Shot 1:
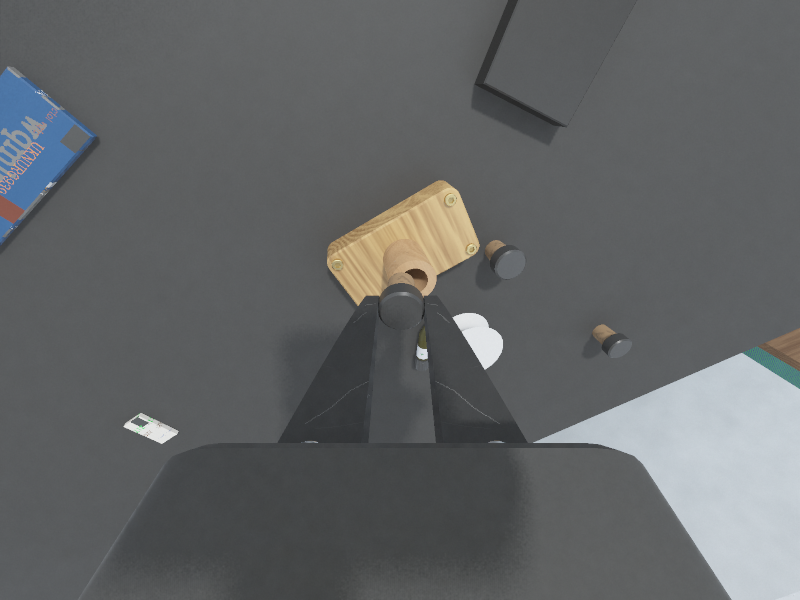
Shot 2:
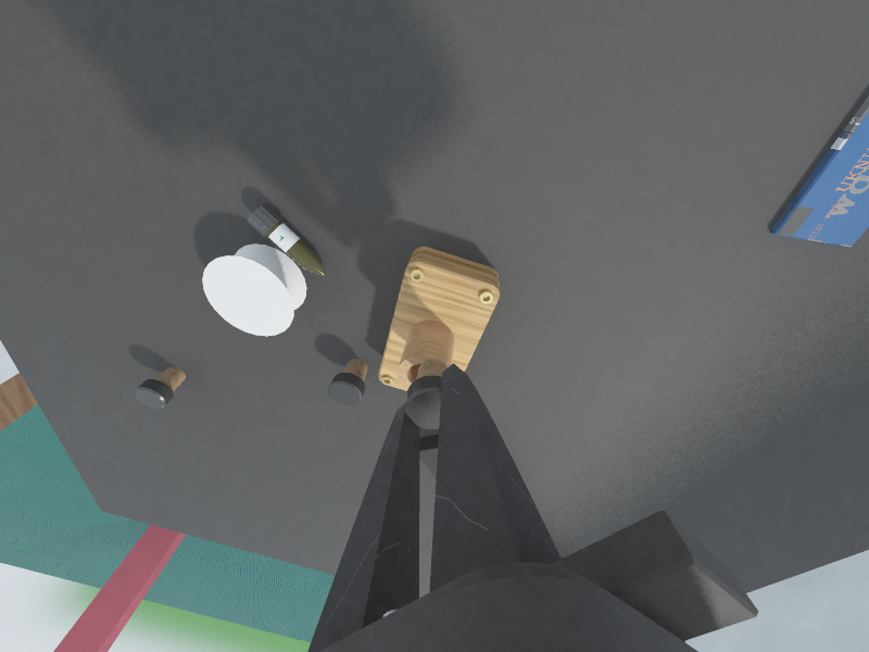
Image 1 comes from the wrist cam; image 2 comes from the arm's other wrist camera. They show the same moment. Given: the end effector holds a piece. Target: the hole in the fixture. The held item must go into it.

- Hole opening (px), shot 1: (413, 281)
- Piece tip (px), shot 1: (401, 283)
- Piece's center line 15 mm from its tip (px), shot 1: (401, 301)
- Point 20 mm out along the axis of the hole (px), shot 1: (423, 305)
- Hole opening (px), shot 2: (423, 376)
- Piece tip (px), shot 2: (433, 371)
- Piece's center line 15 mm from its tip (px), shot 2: (432, 395)
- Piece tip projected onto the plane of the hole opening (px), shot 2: (433, 369)
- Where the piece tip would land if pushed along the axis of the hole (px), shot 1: (400, 282)

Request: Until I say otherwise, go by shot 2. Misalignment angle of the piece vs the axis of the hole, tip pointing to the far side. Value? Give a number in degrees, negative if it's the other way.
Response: 9

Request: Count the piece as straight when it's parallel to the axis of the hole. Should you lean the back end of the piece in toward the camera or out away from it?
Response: away

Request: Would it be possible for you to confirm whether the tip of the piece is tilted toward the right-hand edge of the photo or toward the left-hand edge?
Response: It is tilted toward the left-hand edge.

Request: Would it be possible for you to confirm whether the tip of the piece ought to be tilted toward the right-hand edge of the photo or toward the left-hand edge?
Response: It ought to be tilted toward the right-hand edge.

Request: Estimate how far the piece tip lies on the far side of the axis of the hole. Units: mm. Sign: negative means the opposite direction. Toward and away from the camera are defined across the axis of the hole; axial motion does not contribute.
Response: -5.0

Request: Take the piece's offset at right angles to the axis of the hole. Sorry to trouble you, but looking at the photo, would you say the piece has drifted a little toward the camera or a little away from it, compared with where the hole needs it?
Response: toward
